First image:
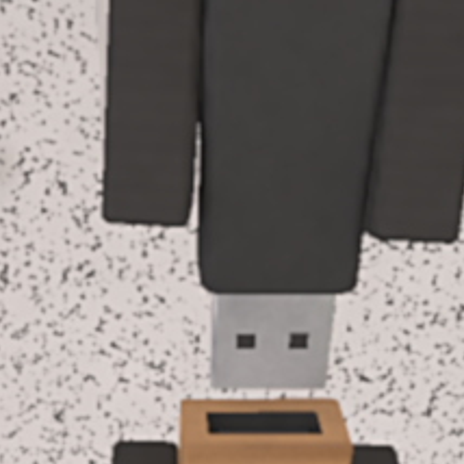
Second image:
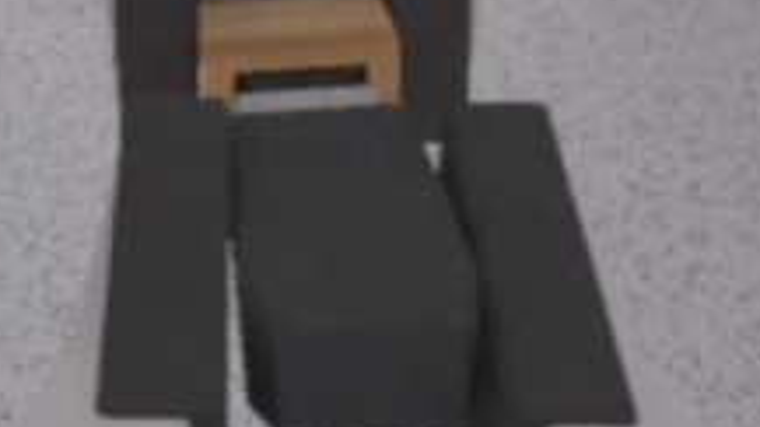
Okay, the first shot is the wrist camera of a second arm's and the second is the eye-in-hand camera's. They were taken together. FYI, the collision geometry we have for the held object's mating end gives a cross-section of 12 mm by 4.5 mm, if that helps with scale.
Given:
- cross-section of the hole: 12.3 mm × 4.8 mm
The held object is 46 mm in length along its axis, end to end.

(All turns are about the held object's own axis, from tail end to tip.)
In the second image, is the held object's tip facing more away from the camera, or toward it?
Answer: away
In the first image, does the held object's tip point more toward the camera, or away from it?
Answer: away
